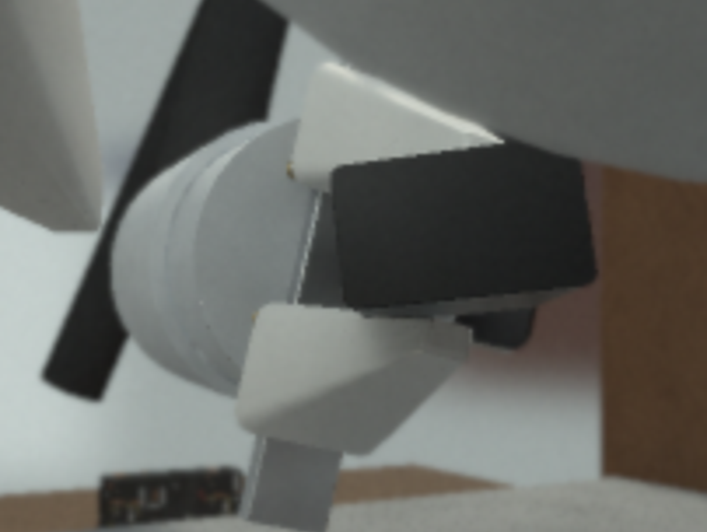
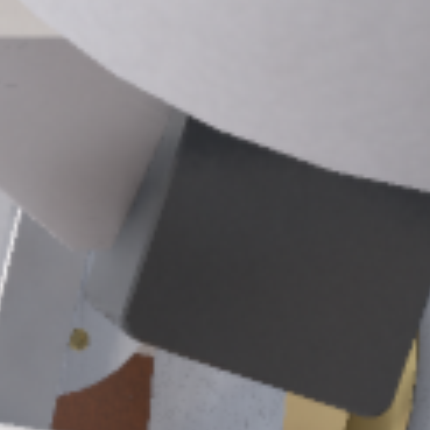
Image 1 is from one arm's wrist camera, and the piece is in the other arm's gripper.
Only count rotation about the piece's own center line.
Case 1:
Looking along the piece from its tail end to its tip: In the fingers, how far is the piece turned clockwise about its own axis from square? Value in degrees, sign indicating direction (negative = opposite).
+18
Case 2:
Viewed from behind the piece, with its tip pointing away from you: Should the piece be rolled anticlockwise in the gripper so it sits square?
Yes
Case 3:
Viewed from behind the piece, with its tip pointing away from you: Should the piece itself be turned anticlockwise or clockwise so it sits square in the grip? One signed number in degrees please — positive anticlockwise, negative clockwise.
+18
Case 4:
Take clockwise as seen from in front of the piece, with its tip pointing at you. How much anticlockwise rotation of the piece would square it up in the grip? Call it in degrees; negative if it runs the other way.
-18
